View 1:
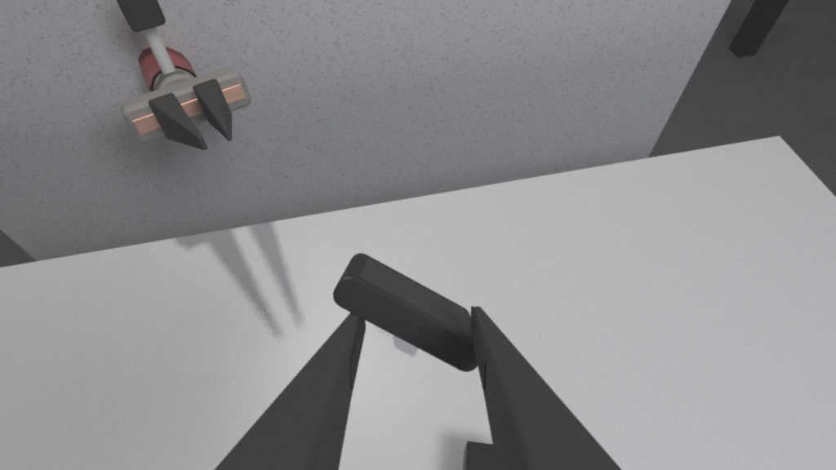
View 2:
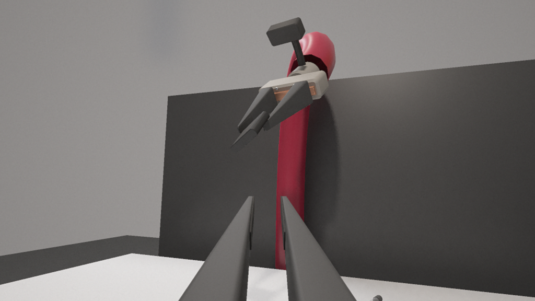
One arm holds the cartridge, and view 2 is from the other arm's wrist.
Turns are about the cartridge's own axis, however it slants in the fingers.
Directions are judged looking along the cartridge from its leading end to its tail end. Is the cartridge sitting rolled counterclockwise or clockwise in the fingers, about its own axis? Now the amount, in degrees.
29° counterclockwise

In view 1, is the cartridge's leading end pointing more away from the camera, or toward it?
away
